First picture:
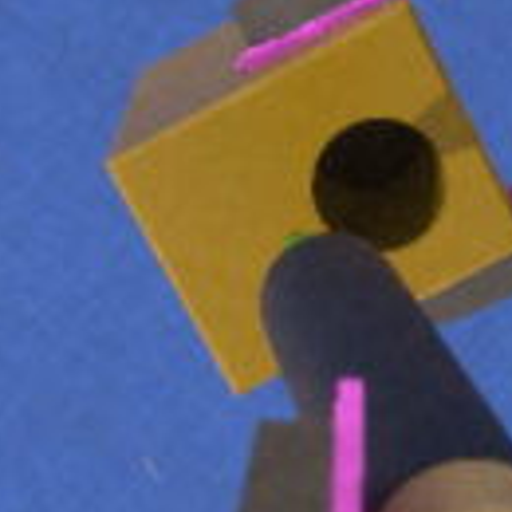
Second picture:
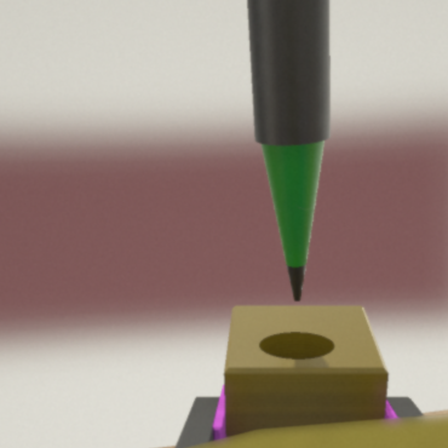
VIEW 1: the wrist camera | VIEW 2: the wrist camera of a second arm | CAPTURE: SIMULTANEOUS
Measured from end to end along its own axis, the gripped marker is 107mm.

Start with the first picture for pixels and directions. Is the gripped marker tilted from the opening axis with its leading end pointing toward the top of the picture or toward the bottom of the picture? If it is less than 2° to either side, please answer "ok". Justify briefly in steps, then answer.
Leading end at (295, 237)
50 mm back along its center line: (362, 362)
If it were straight, that would be at (304, 358)
The difference has a component of 5.4 px toward the bottom of the picture
At about 12.17 px/mm, that's 5.4 / 12.17 = 0.4 mm
Its tail end leans asin(0.4 / 50) = 0° that way
=> ok
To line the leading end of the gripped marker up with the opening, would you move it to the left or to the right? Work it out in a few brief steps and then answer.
Leading end at (295, 237), opening at (379, 186)
Gap along the axis ≈ 5.4 mm
Pushed straight in, it lands at (294, 227)
Its miss has a component of 84.4 px to the left
Scale that way ≈ 9.77 px/mm
Offset = 84.4 / 9.77 = 8.6 mm
=> right
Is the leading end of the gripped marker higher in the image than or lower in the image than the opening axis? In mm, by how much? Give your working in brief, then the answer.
Leading end at (295, 237), opening at (379, 186)
Gap along the axis ≈ 5.4 mm
Pushed straight in, it lands at (294, 227)
Its miss has a component of 41.0 px toward the bottom of the picture
Scale that way ≈ 9.72 px/mm
Offset = 41.0 / 9.72 = 4.2 mm
=> 4.2 mm lower
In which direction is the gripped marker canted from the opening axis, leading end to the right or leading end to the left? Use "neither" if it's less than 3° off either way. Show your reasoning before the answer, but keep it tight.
Leading end at (295, 237)
50 mm back along its center line: (362, 362)
If it were straight, that would be at (304, 358)
The difference has a component of 58.1 px to the right
At about 12.5 px/mm, that's 58.1 / 12.5 = 4.6 mm
Its tail end leans asin(4.6 / 50) = 5° that way, so its leading end points to the left
=> left
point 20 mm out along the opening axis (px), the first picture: (389, 222)
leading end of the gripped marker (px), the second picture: (297, 300)
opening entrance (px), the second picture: (296, 345)
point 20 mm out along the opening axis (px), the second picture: (299, 234)
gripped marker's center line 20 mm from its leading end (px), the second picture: (294, 193)
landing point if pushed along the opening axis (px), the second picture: (296, 327)
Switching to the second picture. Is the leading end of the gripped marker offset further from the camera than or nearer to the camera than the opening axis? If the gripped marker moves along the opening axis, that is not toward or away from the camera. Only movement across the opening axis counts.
further
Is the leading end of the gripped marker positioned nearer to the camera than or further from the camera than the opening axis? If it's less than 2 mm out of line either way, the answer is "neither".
further
